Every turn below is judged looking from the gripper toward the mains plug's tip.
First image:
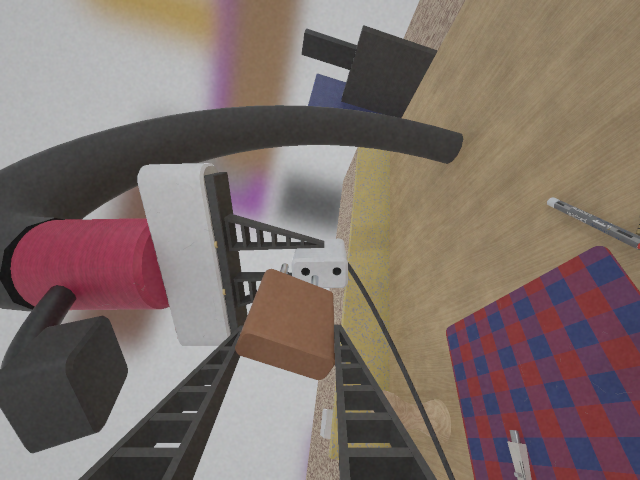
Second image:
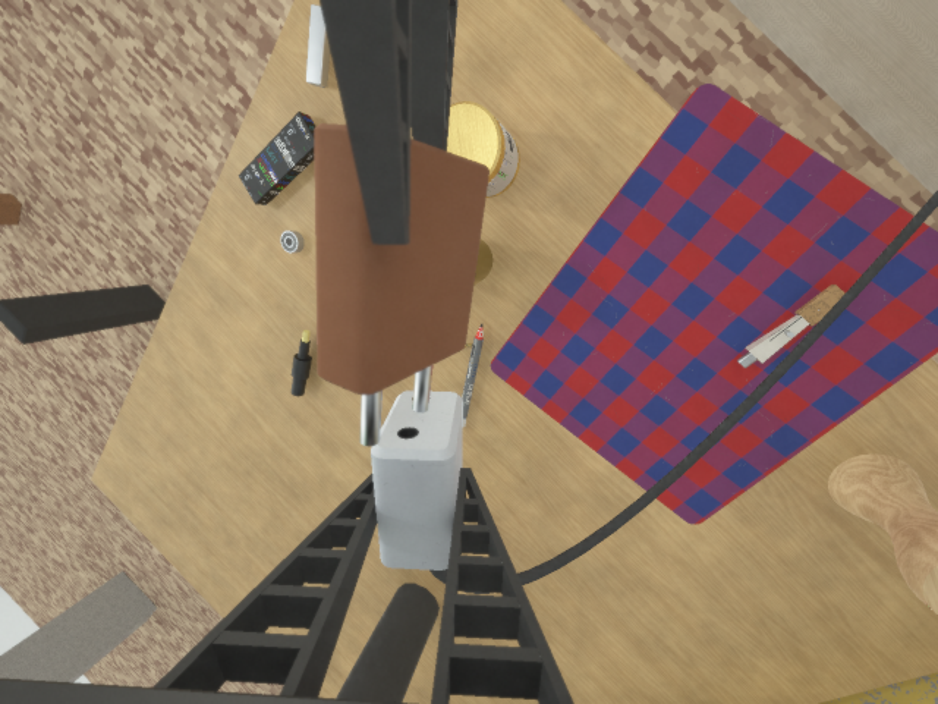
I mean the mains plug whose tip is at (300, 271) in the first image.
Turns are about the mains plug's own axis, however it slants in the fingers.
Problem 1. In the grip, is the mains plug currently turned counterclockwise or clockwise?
clockwise
